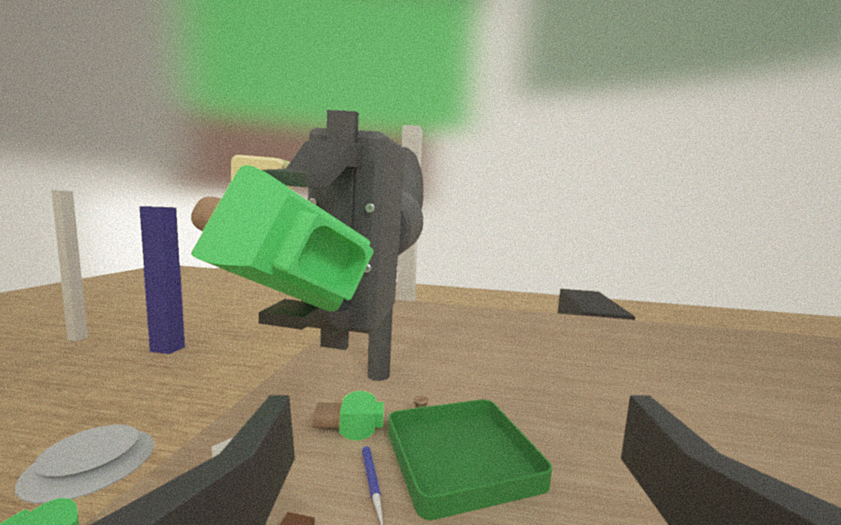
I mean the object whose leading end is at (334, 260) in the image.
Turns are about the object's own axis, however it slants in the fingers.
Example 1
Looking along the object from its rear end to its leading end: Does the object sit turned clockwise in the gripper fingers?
no
